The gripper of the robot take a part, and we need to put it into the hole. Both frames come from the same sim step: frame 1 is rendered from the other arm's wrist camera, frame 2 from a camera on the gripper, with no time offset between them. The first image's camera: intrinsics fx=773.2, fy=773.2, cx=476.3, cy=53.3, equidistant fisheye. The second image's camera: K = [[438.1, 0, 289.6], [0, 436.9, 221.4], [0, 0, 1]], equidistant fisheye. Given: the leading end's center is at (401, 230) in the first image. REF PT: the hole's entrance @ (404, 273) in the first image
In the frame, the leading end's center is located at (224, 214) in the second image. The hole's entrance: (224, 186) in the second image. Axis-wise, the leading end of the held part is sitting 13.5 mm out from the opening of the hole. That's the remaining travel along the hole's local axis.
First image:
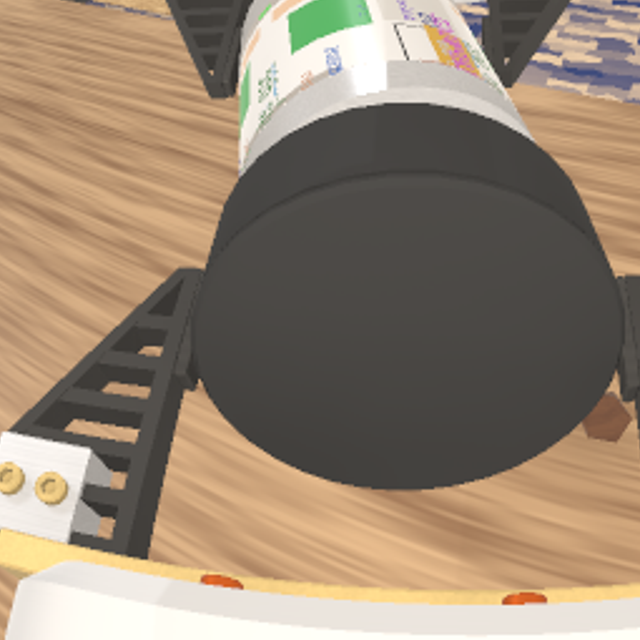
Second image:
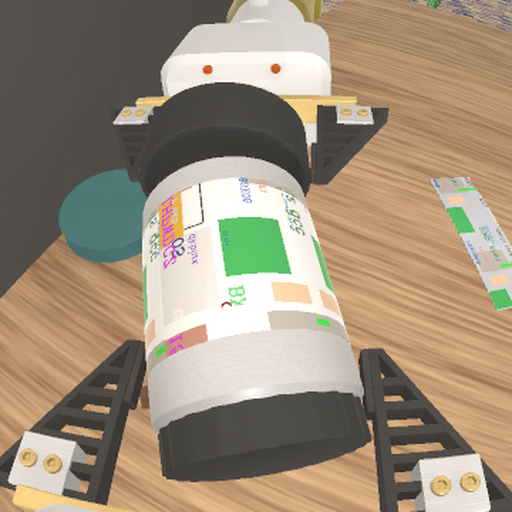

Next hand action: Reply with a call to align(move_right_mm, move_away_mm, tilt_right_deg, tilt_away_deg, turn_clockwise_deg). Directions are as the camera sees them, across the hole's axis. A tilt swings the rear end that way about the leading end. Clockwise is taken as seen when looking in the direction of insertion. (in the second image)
align(-0.1, 0.0, -7, 7, 0)
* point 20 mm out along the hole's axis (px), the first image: (401, 212)
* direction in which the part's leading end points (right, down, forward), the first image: [0.26, 0.46, -0.85]
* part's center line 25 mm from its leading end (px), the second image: (232, 268)
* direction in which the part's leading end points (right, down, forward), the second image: [-0.21, -0.76, 0.61]
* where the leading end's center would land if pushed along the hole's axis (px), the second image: (225, 186)
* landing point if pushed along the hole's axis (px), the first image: (404, 273)
